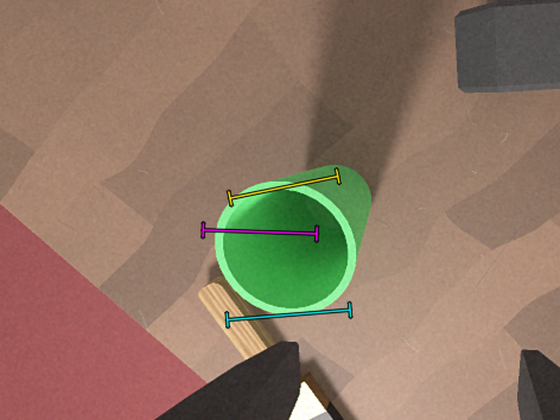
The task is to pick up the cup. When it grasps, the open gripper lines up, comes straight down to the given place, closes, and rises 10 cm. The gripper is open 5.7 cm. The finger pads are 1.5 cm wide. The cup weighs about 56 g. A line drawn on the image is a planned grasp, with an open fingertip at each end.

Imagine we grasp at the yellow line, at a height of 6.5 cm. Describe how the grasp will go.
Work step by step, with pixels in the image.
Open fingertips: (230, 198) and (337, 176)
Way in: a finger hits the cup at (327, 204).
Answer: A finger hits the cup on the way in.
